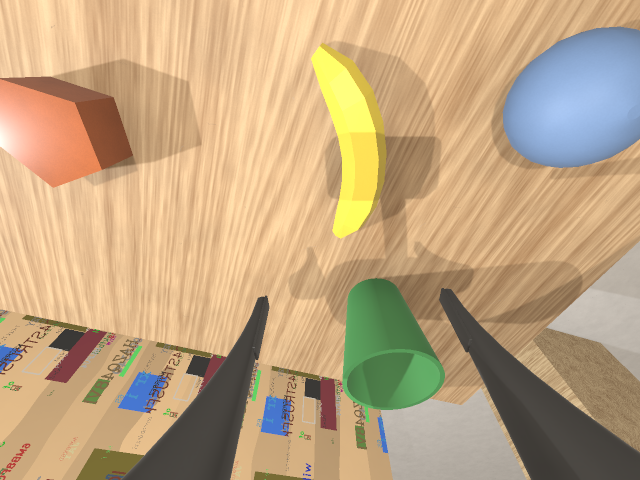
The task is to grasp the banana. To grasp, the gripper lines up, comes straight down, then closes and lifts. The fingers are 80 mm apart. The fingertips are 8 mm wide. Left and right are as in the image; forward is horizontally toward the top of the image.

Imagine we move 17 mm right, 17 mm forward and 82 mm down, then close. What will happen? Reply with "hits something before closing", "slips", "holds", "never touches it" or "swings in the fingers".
never touches it
